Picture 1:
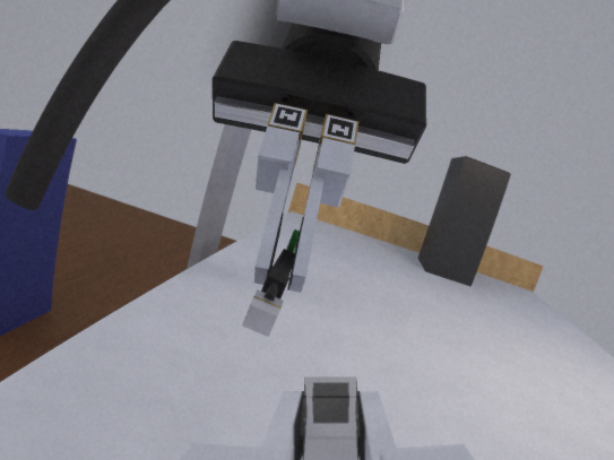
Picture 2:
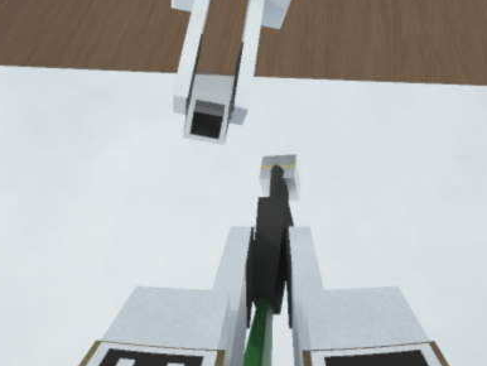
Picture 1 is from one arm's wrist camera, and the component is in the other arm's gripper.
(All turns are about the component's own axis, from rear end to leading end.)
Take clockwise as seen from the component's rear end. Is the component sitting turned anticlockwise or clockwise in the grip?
Anticlockwise

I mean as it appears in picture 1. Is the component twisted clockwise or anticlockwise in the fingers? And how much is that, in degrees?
10 degrees clockwise

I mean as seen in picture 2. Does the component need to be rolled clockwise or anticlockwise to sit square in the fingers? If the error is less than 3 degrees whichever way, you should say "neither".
Clockwise

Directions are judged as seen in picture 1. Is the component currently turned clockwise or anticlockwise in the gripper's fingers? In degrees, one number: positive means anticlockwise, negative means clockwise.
-10
